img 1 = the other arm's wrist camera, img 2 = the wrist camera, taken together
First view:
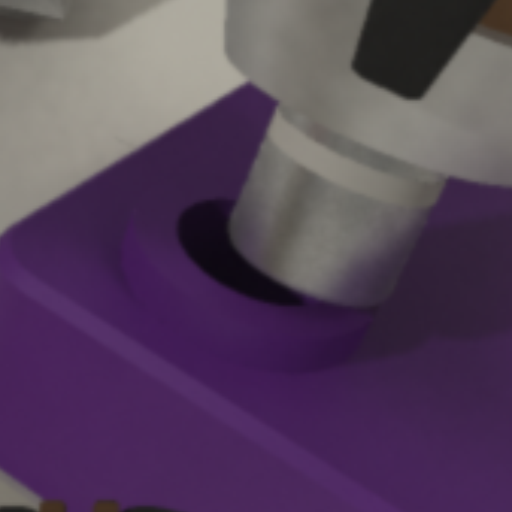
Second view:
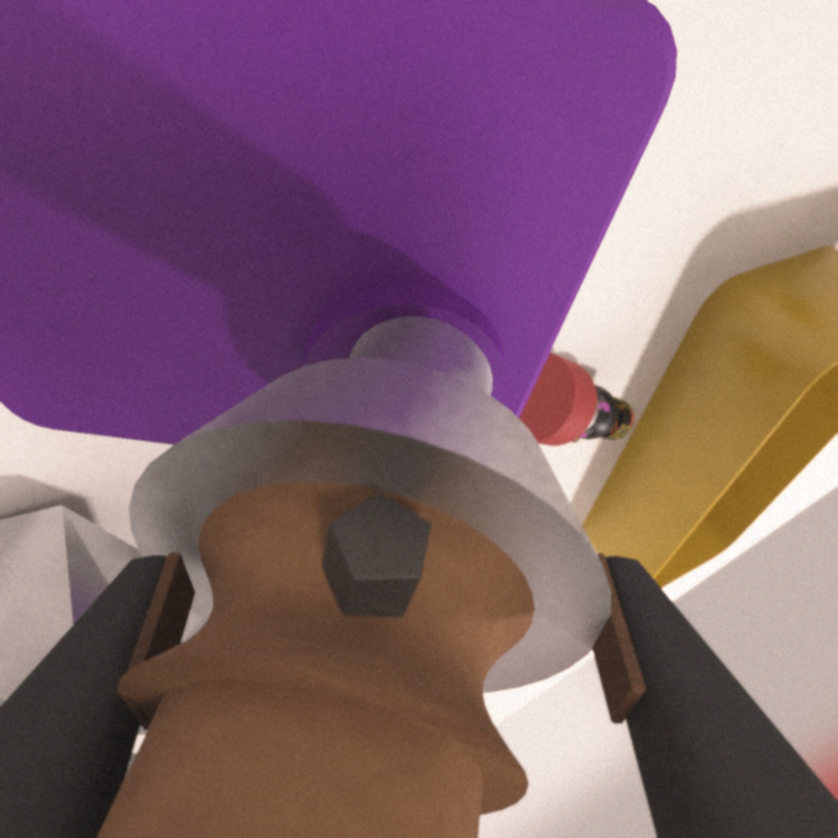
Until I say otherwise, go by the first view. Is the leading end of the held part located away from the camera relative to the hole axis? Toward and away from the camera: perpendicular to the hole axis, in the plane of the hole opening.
no
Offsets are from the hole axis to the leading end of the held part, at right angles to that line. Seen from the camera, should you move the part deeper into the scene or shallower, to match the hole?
Deeper
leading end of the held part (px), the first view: [306, 262]
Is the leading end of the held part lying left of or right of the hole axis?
right
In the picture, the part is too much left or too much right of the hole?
Too much right
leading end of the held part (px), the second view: [420, 374]
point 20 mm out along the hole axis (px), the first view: [317, 112]
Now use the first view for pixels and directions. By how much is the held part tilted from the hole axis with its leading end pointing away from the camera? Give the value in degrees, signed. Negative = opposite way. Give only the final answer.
-11
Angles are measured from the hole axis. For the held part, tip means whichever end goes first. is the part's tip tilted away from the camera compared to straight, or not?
no
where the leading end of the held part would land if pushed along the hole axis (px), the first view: [298, 279]
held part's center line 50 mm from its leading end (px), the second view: [321, 748]
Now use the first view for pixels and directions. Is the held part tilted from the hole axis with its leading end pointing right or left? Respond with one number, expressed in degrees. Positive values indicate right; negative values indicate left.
0
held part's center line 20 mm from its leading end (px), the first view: [375, 111]
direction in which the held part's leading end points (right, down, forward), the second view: [0.17, -0.68, 0.71]
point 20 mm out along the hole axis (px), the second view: [405, 494]
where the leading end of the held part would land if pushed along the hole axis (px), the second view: [420, 362]
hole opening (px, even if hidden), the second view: [404, 392]
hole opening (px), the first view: [258, 250]
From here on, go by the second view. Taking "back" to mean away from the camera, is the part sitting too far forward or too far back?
too far forward
